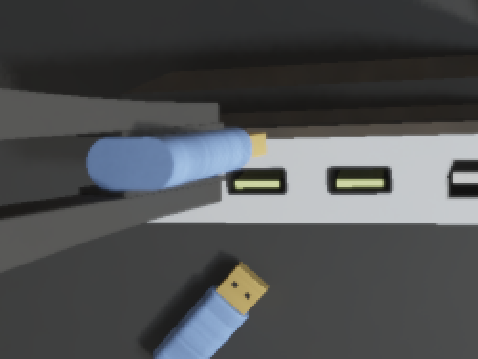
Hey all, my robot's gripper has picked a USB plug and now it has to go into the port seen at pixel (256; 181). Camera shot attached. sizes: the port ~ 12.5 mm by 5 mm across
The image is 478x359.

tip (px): (238, 143)
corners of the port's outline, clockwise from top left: (227, 170), (283, 169), (285, 192), (228, 192)
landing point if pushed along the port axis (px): (248, 134)
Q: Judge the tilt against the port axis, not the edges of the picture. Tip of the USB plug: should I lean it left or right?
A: Left.
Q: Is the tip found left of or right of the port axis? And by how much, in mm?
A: 2 mm left
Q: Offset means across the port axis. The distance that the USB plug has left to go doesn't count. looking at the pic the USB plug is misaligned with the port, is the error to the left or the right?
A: to the left
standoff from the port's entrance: 9 mm
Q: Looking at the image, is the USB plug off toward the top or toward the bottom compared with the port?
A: It's off toward the top of the image.
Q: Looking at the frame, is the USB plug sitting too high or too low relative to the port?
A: Too high
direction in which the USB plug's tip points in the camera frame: [0.42, -0.03, 0.91]
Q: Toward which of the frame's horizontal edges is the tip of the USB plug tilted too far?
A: Toward the bottom edge
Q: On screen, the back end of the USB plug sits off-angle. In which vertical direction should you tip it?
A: Down
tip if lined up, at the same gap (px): (247, 192)
